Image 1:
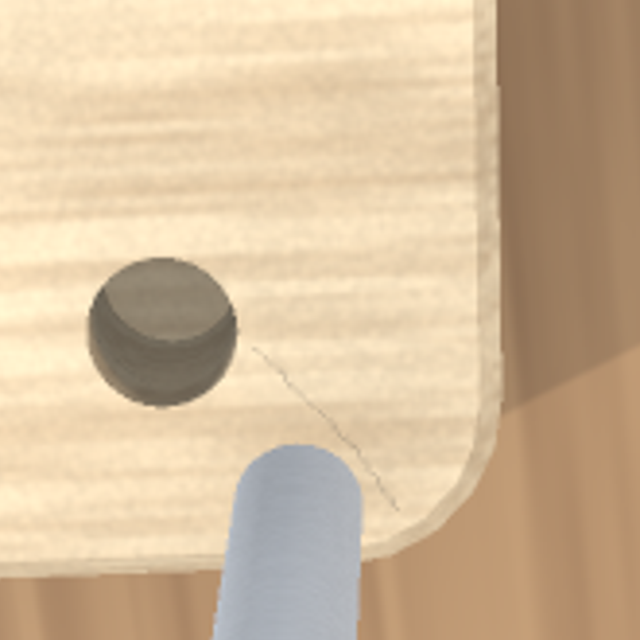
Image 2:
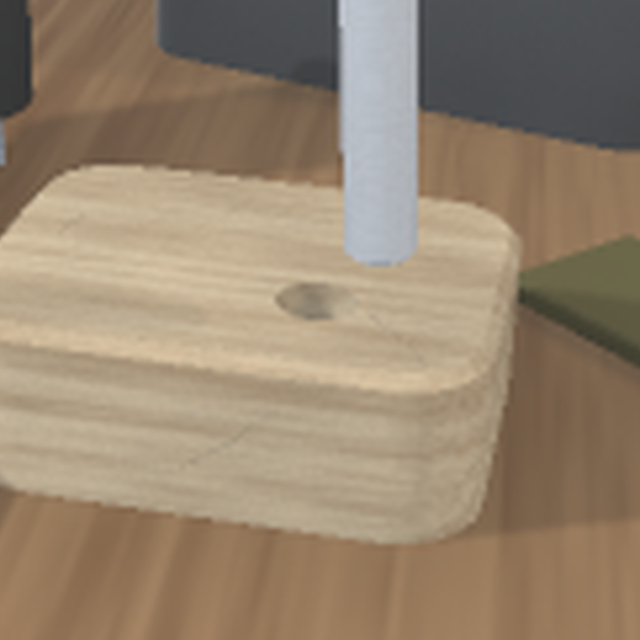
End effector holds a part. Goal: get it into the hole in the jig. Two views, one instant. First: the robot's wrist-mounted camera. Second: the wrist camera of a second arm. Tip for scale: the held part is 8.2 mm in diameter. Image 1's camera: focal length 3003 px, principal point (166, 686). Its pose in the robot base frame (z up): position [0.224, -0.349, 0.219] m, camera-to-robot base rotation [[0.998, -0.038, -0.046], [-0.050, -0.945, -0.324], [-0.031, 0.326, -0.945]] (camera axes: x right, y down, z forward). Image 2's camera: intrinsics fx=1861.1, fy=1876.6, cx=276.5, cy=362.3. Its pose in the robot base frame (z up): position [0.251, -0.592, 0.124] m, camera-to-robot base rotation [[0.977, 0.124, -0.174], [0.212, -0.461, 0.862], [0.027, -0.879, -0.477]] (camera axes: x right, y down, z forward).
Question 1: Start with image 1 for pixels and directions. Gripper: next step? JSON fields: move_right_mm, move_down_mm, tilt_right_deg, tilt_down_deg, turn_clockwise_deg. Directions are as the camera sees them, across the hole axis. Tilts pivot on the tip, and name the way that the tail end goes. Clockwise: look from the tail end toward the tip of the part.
{"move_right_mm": -9.1, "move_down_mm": -8.3, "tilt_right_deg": 3, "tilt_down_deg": -5, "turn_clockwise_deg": 0}
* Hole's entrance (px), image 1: (162, 332)
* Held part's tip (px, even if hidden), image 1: (298, 503)
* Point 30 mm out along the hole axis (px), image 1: (145, 446)
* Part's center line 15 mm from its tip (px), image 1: (289, 591)
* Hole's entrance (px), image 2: (317, 301)
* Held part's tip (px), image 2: (380, 250)
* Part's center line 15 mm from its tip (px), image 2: (379, 129)
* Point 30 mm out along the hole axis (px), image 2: (326, 64)
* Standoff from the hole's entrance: 1.18 cm
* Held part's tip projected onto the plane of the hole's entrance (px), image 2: (375, 342)
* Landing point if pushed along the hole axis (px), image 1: (296, 455)
